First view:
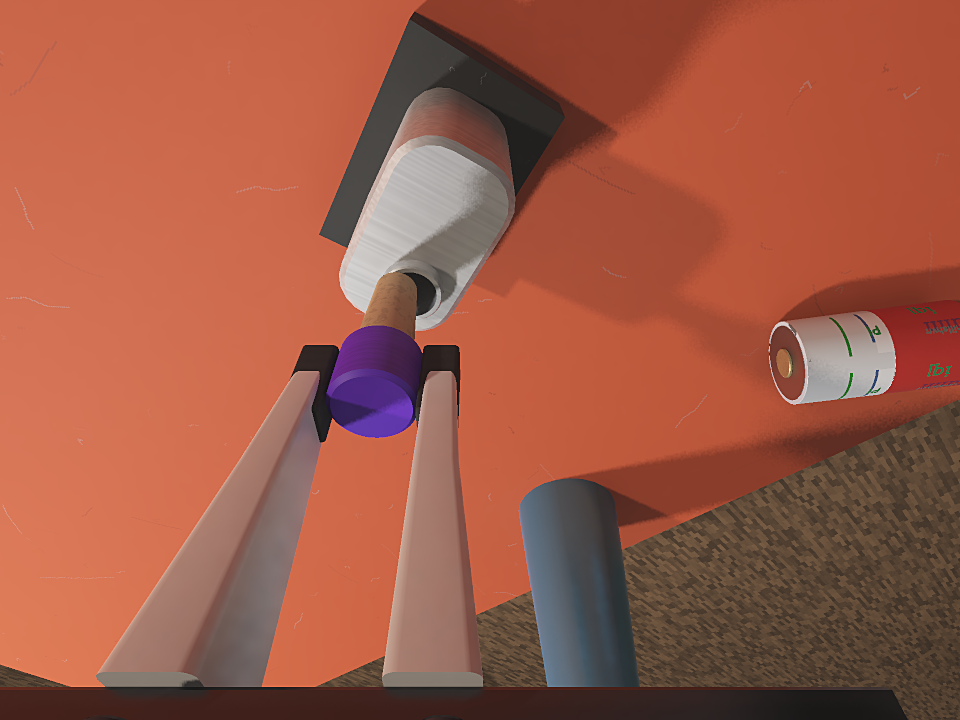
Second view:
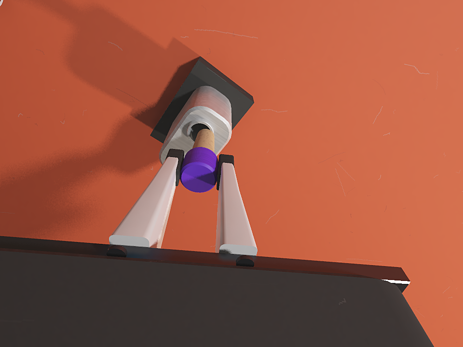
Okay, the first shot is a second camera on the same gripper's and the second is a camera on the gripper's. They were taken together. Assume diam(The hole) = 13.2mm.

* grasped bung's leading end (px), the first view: [396, 290]
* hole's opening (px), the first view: [411, 294]
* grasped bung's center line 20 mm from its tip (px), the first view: [387, 335]
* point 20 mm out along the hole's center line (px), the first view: [403, 341]
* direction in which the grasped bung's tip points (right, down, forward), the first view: [-0.01, -0.60, 0.80]
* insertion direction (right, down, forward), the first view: [0.00, -0.62, 0.78]
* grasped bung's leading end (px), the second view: [205, 136]
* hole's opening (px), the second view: [200, 133]
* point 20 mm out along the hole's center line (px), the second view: [196, 149]
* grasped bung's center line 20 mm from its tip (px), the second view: [202, 153]
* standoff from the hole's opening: 0.3 mm
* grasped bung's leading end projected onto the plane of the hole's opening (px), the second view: [205, 136]
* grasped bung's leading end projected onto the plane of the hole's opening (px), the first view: [396, 289]
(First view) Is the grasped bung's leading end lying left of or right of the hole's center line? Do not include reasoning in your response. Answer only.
left
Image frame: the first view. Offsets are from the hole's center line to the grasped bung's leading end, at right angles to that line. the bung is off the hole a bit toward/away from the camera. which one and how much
toward, 0.6 mm
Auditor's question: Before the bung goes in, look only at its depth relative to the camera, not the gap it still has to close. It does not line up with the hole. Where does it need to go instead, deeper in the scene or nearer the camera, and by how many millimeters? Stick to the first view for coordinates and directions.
Deeper in the scene, 0.6 mm
